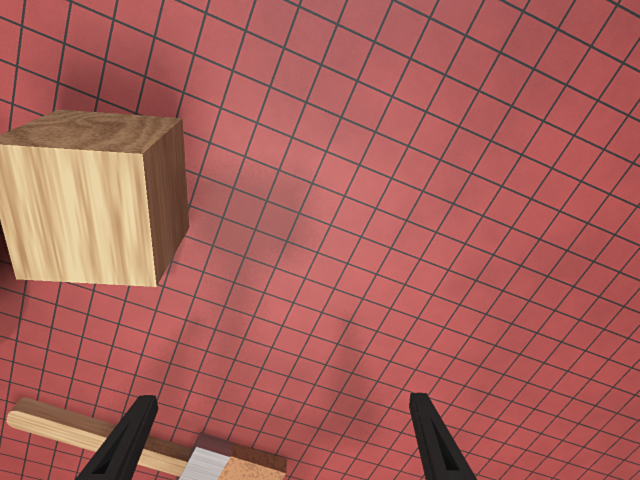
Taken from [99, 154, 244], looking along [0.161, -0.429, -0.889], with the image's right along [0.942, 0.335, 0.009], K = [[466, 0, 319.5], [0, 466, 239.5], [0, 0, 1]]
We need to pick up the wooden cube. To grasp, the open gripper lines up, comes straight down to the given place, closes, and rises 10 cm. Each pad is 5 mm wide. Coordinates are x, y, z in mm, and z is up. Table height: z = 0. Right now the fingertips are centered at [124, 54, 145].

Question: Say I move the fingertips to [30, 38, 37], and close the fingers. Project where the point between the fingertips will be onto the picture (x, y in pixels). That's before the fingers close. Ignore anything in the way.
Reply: [99, 203]

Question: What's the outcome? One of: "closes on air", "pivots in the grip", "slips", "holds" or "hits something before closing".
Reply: holds
